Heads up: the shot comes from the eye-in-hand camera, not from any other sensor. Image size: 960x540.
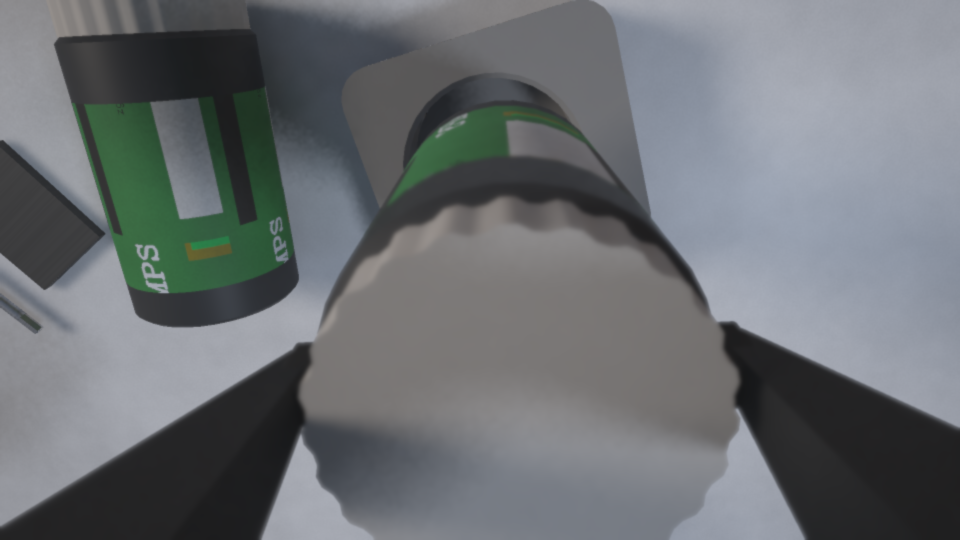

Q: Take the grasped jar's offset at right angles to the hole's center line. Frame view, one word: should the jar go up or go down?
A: up
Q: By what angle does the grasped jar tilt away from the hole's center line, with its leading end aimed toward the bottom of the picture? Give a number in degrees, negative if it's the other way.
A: 0.2
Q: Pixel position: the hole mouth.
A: (495, 169)
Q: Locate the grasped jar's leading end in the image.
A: (504, 203)
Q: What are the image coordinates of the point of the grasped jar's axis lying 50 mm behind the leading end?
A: (508, 261)
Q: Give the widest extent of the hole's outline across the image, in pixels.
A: 174 px
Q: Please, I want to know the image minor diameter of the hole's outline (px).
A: 171 px
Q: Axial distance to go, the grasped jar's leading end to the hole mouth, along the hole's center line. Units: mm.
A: Hard to tell when looking along the axis: probably 37 to 61 mm. A side view would settle it.
